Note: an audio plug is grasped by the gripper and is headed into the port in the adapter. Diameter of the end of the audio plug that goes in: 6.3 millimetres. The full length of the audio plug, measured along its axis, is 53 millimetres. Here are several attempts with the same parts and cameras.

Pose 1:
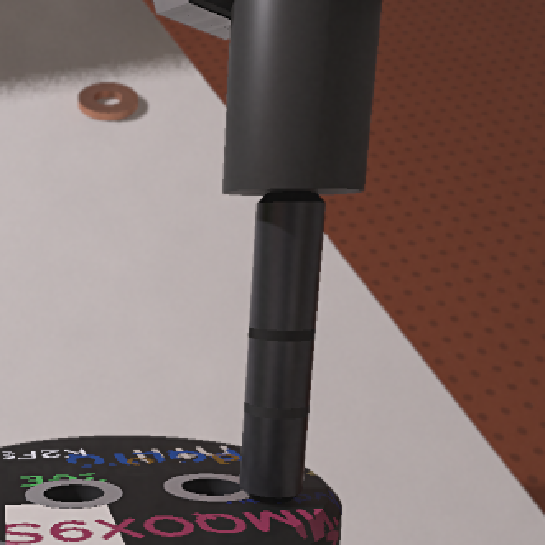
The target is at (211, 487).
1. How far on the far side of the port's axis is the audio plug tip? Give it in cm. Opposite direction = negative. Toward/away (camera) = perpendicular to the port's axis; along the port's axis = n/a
-0.31
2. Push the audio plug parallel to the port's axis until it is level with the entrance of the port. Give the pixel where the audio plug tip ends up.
(269, 498)

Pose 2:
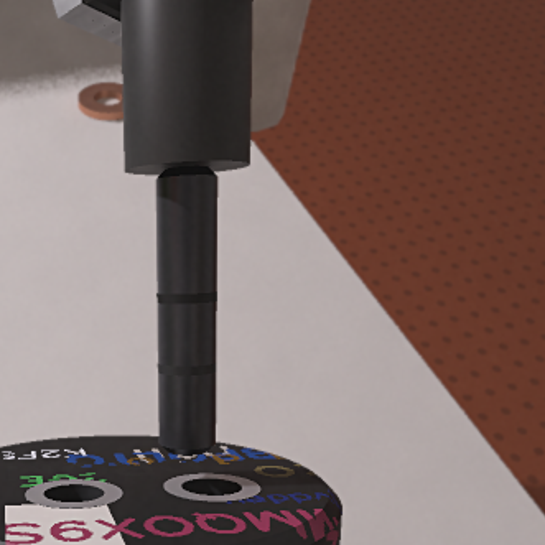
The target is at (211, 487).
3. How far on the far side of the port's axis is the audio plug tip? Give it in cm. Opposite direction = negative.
0.24
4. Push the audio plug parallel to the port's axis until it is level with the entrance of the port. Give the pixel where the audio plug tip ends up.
(186, 480)

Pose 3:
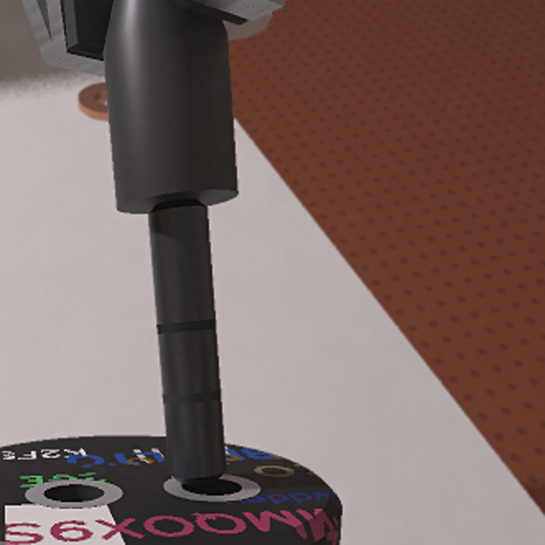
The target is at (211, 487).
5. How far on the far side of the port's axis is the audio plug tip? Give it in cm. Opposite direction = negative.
0.11
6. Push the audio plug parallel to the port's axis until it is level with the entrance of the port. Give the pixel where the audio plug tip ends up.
(198, 483)

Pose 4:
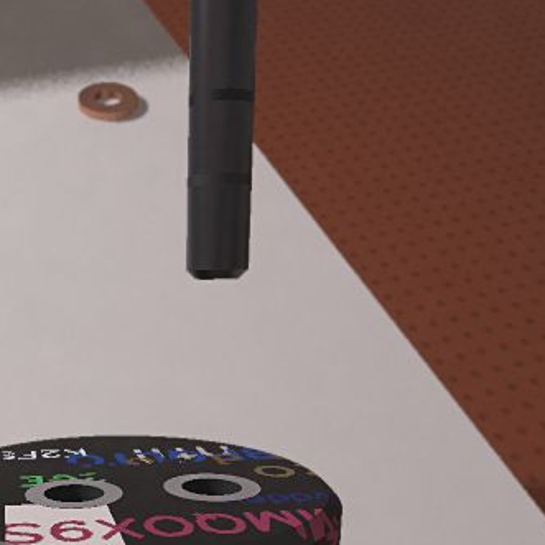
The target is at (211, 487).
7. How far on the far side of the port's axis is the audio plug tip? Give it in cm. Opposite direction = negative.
0.00
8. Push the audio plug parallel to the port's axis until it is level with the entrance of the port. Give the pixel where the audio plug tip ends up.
(211, 487)

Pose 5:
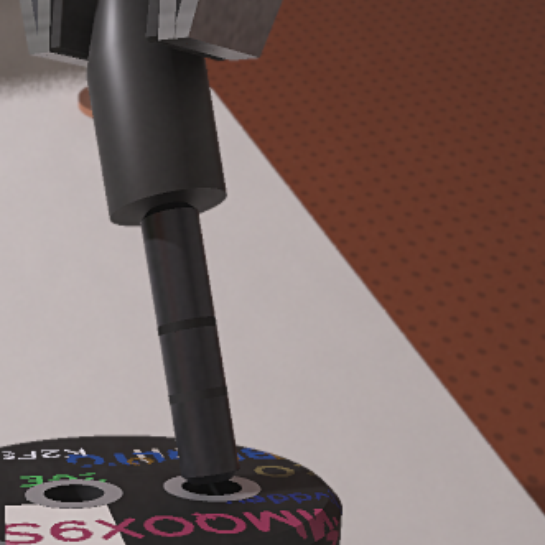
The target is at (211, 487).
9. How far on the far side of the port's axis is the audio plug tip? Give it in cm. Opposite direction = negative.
0.00
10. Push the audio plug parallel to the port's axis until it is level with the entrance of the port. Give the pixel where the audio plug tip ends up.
(211, 486)

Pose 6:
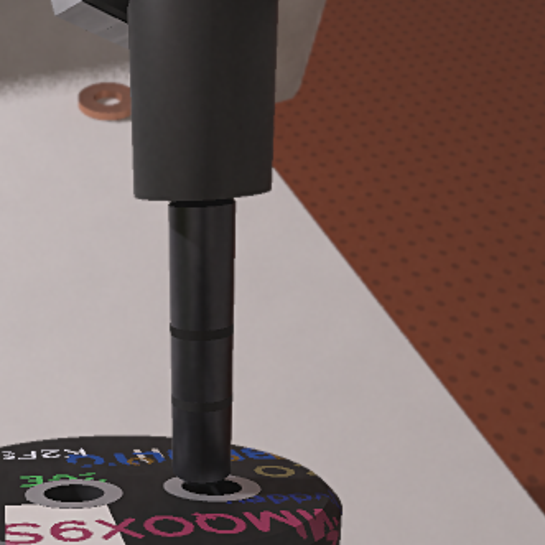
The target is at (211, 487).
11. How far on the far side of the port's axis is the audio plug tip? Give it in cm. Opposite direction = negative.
0.04
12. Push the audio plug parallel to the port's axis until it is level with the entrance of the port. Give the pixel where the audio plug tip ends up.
(201, 485)

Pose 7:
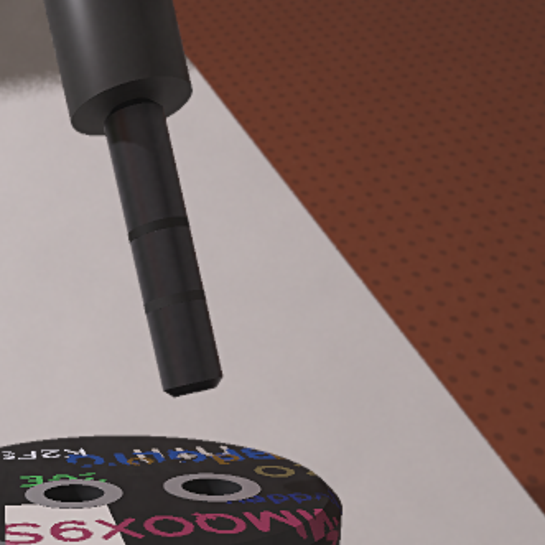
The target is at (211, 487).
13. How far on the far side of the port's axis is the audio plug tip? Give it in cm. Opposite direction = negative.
-0.25
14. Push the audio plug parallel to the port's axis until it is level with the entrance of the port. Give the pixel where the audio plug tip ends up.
(192, 493)
